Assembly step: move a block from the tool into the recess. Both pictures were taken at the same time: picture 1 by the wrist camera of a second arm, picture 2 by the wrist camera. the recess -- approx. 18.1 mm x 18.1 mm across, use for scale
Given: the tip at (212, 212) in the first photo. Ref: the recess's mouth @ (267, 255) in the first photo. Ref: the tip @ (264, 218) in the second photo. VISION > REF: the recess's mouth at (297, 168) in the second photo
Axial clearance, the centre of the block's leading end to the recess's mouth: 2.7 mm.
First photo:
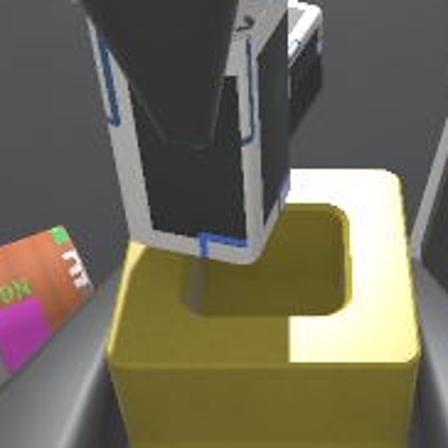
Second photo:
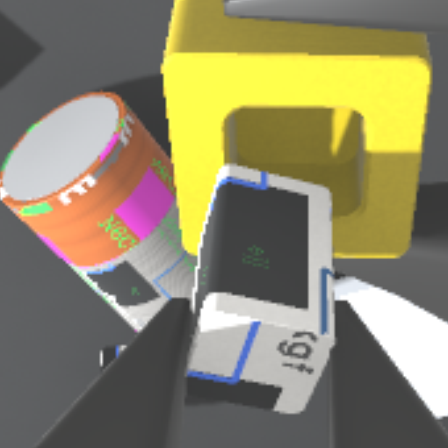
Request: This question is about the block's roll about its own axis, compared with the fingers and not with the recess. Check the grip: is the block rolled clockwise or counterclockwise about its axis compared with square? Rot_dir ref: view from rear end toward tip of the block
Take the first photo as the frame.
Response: Clockwise
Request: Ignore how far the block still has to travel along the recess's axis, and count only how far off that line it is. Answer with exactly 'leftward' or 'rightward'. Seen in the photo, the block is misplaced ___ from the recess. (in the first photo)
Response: leftward
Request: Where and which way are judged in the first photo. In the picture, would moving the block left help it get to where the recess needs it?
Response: No
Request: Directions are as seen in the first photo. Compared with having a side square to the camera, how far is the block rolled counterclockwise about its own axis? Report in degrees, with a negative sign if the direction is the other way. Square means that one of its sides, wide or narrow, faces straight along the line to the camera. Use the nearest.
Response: -23.9
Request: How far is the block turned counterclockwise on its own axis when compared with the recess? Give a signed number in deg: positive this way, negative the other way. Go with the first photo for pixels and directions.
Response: -15.8
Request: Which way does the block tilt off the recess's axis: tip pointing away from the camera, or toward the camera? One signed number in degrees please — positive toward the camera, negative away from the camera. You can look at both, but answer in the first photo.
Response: 0.2
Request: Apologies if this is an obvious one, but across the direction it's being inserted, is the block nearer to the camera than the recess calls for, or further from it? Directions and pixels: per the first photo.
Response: further
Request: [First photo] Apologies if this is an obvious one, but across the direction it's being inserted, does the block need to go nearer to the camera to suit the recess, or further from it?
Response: nearer
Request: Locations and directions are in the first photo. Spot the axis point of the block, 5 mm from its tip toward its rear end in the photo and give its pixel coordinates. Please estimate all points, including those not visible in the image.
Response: (209, 178)
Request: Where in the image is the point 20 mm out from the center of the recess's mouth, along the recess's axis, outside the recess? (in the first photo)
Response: (260, 109)
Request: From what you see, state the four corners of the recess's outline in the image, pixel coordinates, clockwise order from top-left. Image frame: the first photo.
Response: (197, 205), (342, 205), (347, 311), (181, 311)
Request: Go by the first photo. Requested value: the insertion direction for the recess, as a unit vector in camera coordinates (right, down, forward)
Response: [0.00, 0.69, 0.73]
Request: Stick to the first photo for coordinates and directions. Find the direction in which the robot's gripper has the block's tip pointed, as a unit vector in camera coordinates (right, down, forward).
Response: [-0.01, 0.69, 0.72]
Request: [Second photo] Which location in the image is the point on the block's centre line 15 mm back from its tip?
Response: (260, 295)
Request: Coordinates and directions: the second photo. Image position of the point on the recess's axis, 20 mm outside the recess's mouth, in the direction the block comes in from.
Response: (297, 270)
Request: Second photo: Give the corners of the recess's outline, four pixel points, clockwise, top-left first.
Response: (226, 109), (369, 111), (360, 220), (233, 219)
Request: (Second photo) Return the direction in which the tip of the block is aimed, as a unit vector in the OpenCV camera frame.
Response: [-0.02, -0.74, 0.67]
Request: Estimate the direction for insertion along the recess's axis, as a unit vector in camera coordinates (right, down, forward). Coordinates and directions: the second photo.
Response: [-0.02, -0.75, 0.67]
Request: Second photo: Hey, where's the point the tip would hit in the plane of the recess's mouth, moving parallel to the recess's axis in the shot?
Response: (264, 205)
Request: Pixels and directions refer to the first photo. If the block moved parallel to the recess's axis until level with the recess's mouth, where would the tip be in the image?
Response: (214, 229)
